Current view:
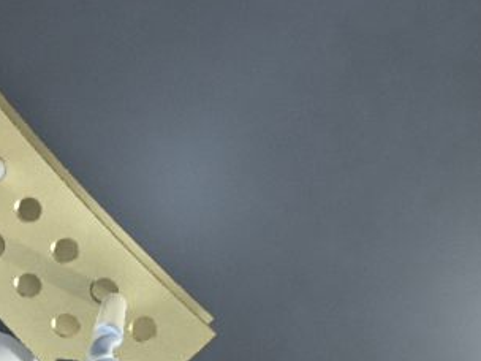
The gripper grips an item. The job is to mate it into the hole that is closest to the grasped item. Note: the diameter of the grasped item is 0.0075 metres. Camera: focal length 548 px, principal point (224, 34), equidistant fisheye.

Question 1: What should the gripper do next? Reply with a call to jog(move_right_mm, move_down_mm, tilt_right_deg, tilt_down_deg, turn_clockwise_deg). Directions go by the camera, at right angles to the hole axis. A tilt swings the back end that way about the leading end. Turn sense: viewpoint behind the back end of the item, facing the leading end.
jog(-3.4, -3.7, -5, -1, 0)
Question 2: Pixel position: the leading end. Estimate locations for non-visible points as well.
(114, 303)
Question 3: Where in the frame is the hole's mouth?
(104, 290)
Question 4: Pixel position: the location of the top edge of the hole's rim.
(104, 278)
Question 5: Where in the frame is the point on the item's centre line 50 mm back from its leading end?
(104, 348)
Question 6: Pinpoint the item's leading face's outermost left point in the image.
(104, 303)
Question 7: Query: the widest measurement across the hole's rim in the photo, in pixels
25 px
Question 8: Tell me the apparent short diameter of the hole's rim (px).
23 px
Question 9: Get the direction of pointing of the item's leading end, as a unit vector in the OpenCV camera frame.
[-0.15, 0.27, 0.95]
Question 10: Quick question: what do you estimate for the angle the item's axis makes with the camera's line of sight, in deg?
13 degrees
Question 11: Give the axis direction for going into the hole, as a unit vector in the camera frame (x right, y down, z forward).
[-0.07, 0.28, 0.96]
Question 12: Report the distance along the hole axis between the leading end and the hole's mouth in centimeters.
Unclear when looking along the axis: about 0.00 to 0.80 cm. A side view would help.
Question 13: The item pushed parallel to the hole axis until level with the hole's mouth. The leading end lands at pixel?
(114, 302)
